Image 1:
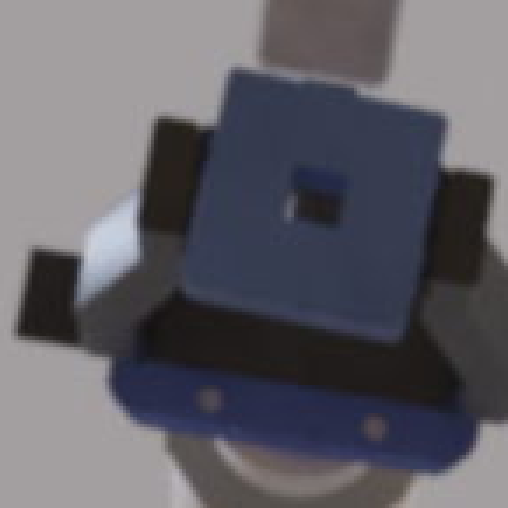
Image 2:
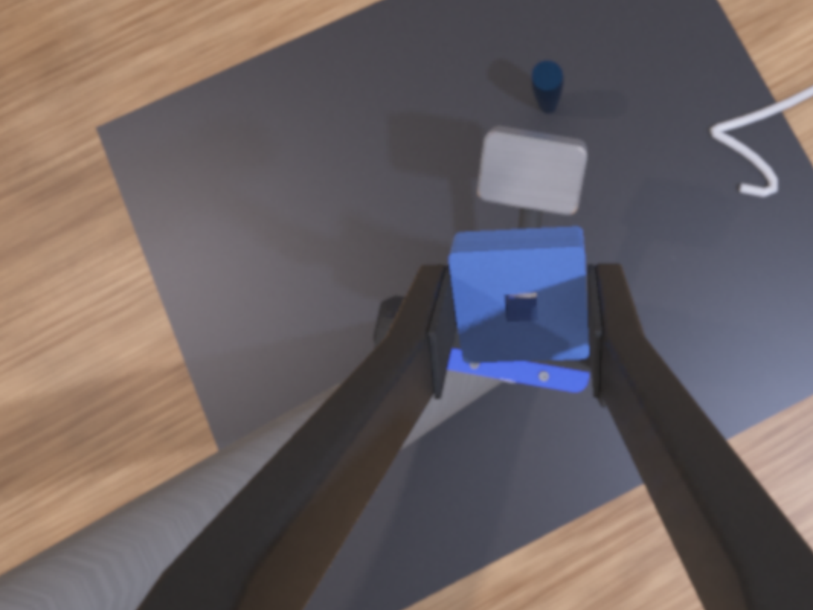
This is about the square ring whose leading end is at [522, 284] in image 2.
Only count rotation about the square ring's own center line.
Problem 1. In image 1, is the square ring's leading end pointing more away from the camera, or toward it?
Toward
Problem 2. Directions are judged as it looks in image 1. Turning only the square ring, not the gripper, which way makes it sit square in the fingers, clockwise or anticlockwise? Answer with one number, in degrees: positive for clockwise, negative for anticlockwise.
-3
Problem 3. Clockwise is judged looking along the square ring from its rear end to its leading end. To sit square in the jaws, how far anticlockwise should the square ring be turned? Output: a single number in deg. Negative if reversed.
-3
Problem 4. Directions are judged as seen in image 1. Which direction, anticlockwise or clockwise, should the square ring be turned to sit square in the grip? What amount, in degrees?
Anticlockwise, 3 degrees
